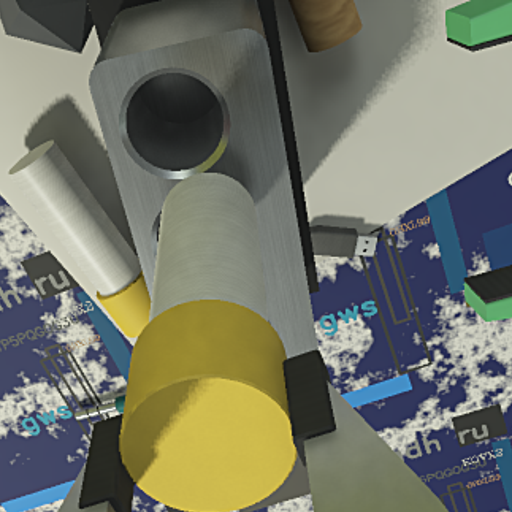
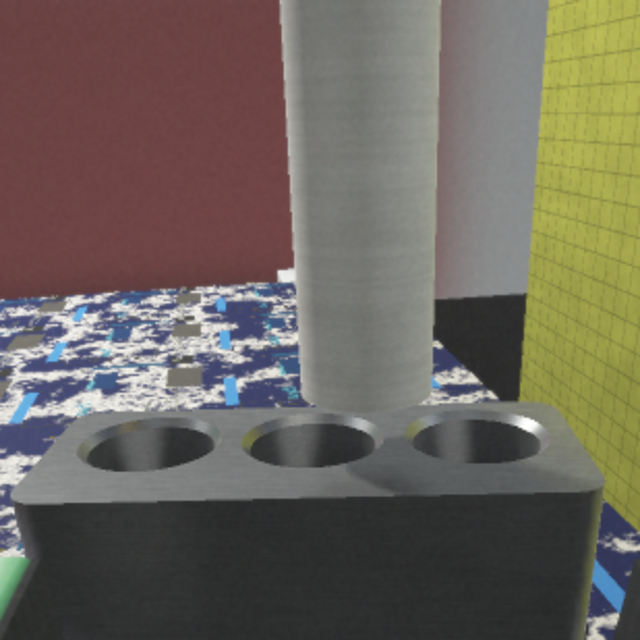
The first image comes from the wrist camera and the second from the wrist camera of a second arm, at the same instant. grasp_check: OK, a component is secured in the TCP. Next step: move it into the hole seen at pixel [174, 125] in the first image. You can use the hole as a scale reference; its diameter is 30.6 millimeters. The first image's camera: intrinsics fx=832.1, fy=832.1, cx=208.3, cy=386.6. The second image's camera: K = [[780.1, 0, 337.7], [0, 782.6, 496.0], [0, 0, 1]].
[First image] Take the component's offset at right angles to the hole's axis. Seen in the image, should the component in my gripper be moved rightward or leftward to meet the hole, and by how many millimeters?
Leftward, 12 mm

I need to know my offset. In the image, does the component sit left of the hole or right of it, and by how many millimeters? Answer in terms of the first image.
Right of it, 12 mm

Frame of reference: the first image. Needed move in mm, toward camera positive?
24 mm

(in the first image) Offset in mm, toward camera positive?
-24 mm

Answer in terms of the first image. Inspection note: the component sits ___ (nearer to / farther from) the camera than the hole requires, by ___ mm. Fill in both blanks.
Farther from, 24 mm
